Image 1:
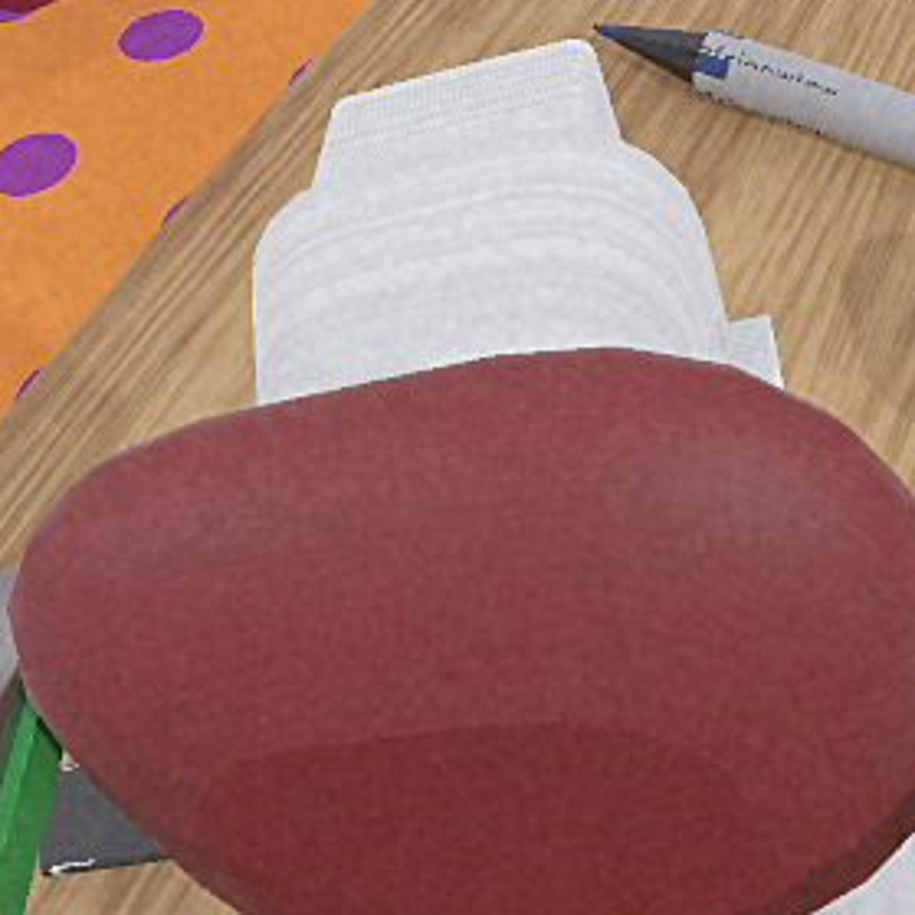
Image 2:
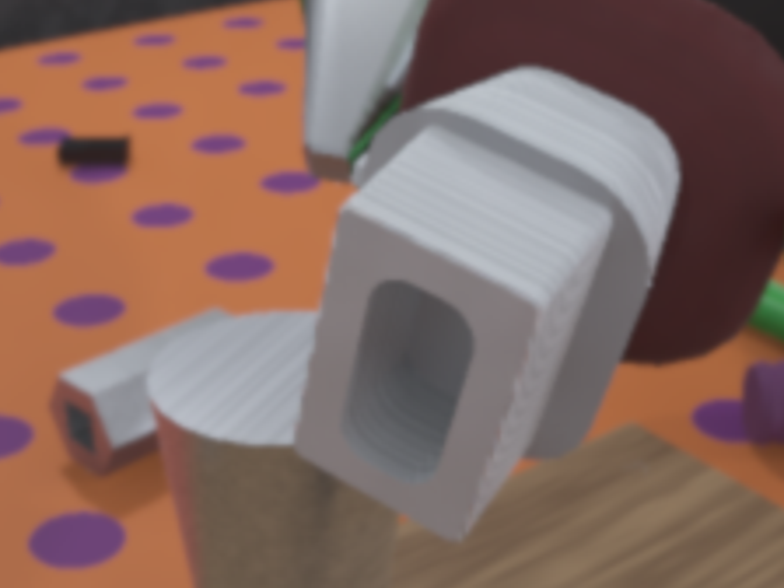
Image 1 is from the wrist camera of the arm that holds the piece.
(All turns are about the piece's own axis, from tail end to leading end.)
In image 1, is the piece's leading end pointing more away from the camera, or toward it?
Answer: away
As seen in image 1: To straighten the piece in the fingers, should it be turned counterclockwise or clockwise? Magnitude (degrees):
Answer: clockwise, 17°
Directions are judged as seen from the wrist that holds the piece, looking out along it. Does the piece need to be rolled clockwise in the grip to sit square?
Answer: yes
